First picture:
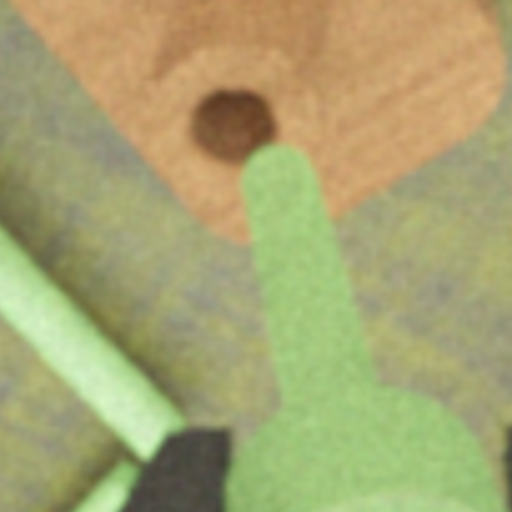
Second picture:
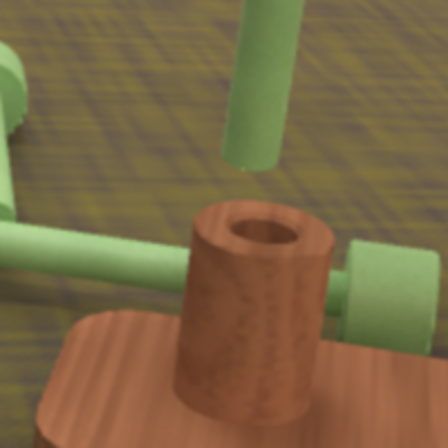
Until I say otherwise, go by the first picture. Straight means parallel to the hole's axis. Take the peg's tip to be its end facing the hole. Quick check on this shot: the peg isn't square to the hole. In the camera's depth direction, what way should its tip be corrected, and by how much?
Toward the camera, 7.3°
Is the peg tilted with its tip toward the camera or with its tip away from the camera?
It's tilted 7.3° with its tip away from the camera.
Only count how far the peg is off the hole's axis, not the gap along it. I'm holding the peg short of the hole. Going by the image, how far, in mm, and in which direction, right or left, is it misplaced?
5.5 mm, right
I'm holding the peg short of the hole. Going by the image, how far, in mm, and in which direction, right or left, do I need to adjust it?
5.5 mm, left
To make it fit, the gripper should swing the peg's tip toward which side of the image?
Right
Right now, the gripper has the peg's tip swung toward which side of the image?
Left
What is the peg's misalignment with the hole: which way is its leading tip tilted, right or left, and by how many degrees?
Left, 6.4 degrees
